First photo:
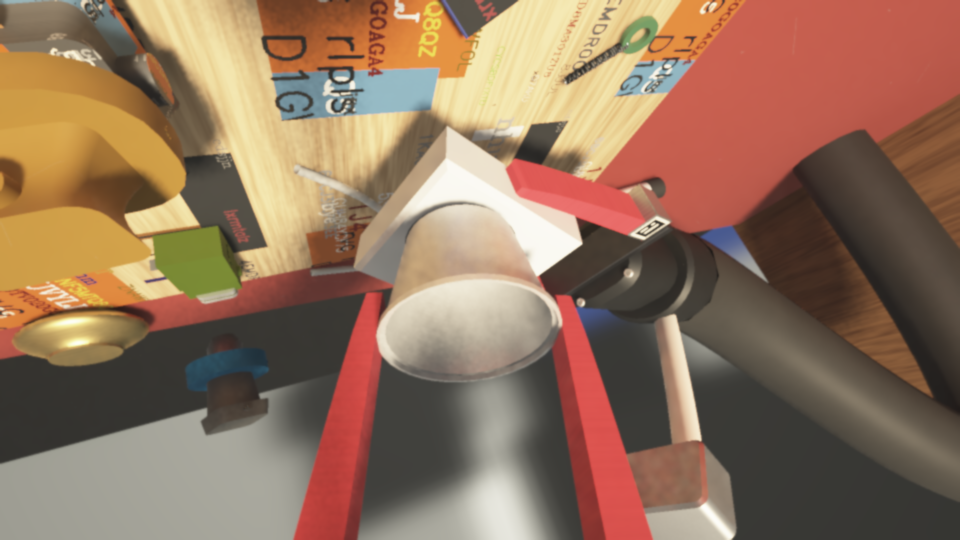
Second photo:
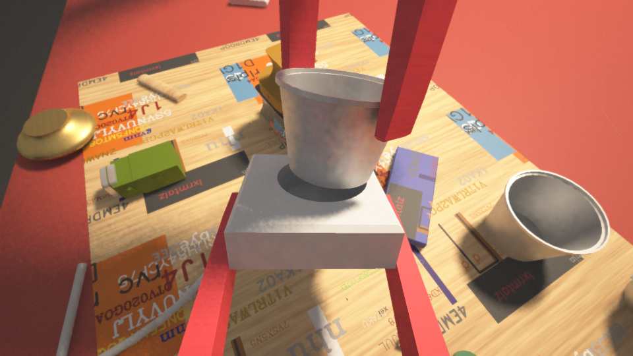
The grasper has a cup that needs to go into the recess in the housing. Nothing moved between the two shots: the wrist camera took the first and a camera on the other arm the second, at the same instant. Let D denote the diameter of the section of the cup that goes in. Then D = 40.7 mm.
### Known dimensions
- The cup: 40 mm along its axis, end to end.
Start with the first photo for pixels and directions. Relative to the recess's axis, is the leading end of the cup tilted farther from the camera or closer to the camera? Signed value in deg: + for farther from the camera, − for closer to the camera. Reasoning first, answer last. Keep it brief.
If it were straight, the cup would be seen about 47° from end-on
It's seen about 45° from end-on
Its rear end leans 47 - 45 = 2° closer to the camera, so its leading end points farther from the camera
Answer: 2
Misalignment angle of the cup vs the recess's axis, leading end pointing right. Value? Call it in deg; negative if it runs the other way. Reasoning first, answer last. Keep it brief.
Leading end at (460, 247)
30 mm back along its center line: (467, 312)
If it were straight, that would be at (461, 314)
The difference has a component of 6.5 px right
At about 3.07 px/mm, that's 6.5 / 3.07 = 2.1 mm
Its rear end leans asin(2.1 / 30) = 4° that way, so its leading end points left
Answer: -4
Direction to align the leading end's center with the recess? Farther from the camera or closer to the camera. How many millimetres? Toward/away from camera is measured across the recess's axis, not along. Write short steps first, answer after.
The first photo: leading end at (460, 247), recess at (461, 247)
The second photo: leading end at (330, 165), recess at (322, 176)
Let g be the gap along the axis, d the offset away from the first photo's camera, and s the offset to the right in the first photo
s ≈ -0.2 mm
In the first photo it looks -0.2 mm out along the axis: 0.73 g + 0.68 d = -0.2
In the second photo it looks 5.7 mm out along the axis: 0.88 g - 0.33 d - 0.35 s = 5.7
Solving: g = 4.5 mm, d = -5.1 mm
Answer: farther, 5.1 mm
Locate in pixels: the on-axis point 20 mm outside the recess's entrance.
(461, 288)
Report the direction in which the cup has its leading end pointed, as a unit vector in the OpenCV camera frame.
[-0.10, -0.75, 0.66]
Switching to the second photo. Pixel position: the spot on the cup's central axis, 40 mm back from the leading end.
(344, 82)
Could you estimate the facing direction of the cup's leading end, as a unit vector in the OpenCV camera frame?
[-0.12, 0.85, 0.52]
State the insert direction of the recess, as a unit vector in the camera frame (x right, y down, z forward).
[-0.05, 0.87, 0.49]
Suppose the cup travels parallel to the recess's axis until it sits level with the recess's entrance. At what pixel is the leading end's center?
(329, 174)
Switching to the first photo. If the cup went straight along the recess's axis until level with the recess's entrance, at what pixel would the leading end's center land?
(460, 238)
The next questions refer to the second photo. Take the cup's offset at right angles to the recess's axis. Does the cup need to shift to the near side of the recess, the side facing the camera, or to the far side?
near
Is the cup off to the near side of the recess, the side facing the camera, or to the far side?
far
